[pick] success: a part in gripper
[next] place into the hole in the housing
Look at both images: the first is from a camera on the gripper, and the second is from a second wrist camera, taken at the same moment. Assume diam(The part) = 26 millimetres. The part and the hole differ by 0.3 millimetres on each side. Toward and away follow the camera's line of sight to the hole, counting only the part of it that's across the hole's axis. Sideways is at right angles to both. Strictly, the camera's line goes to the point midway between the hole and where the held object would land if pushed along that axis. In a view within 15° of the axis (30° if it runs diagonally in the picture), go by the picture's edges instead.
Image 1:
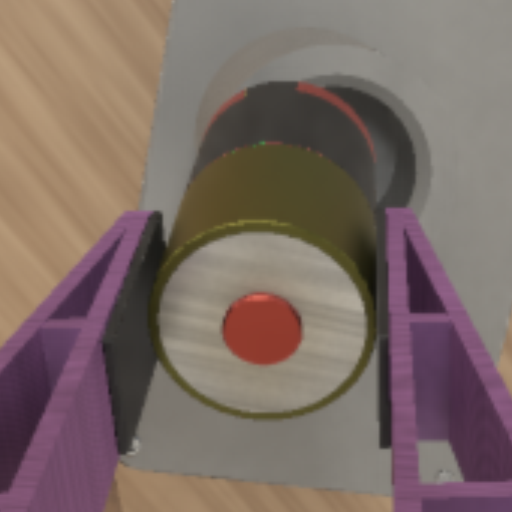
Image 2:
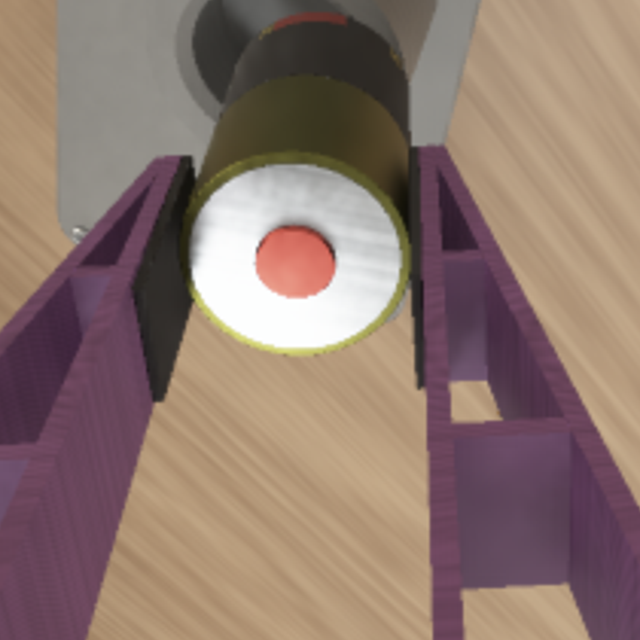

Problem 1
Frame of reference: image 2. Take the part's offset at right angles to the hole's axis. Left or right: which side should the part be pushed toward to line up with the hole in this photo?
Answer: left

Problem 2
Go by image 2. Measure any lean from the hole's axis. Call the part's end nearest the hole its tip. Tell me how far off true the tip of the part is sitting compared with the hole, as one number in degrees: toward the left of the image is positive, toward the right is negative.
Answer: 5°

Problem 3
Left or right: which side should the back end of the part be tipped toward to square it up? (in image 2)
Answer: Left

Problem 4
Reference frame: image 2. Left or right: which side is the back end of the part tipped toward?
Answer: Right

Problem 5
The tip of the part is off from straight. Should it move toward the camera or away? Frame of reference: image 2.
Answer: toward

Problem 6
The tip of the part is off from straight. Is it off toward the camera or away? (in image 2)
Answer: away

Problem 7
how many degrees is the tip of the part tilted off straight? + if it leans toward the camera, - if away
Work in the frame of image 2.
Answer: -14°
